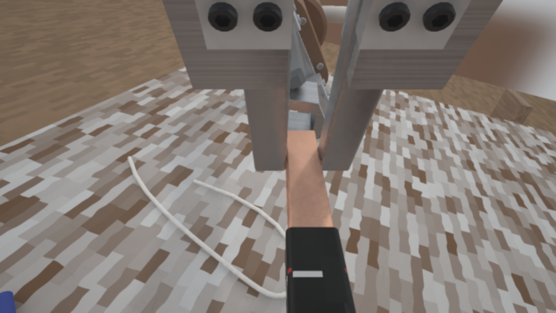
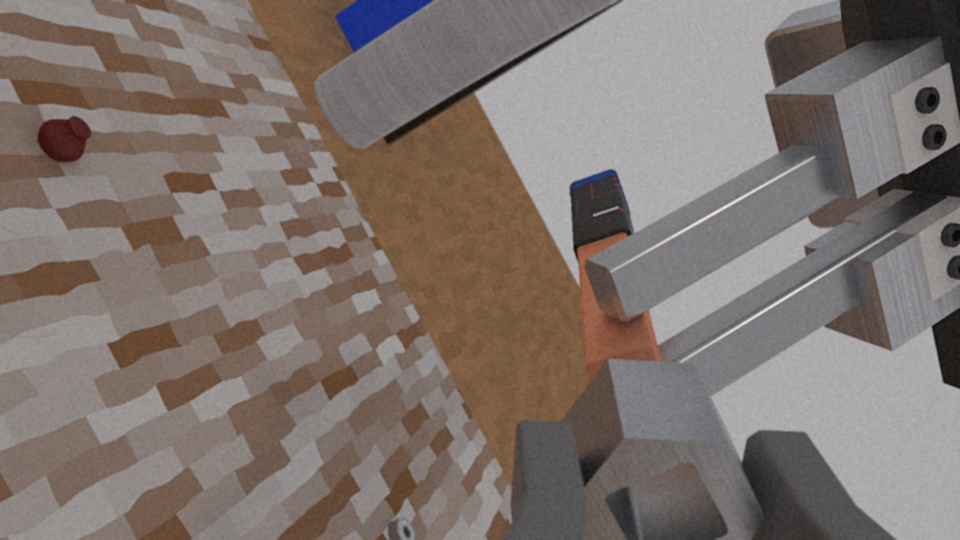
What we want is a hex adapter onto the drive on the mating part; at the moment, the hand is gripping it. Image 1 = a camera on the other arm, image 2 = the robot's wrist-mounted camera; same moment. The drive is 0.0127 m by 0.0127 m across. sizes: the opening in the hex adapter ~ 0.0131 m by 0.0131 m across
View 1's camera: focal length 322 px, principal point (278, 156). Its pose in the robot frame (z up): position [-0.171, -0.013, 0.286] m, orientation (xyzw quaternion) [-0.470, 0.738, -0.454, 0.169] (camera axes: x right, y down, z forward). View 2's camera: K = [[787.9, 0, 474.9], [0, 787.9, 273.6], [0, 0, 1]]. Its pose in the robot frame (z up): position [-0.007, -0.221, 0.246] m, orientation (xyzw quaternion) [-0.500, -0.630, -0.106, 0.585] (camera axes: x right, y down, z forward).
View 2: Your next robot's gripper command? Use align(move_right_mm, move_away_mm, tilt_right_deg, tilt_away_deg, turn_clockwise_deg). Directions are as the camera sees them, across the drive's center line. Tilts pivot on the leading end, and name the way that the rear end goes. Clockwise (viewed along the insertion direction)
align(-1.5, 1.4, -2, 3, 7)
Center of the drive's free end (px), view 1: (299, 143)
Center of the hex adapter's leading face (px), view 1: (300, 123)
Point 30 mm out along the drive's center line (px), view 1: (296, 113)
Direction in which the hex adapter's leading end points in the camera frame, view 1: [-0.05, 0.59, -0.81]
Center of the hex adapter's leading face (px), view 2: (643, 424)
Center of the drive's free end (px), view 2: (627, 383)
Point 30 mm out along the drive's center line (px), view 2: (644, 491)
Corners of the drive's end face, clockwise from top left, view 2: (583, 365), (651, 345), (671, 402), (605, 420)
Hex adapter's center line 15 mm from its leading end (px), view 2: (657, 477)
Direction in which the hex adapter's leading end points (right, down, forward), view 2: [0.06, -0.34, 0.94]
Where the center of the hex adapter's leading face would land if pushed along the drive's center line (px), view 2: (635, 376)
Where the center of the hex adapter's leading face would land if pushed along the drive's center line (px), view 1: (302, 139)
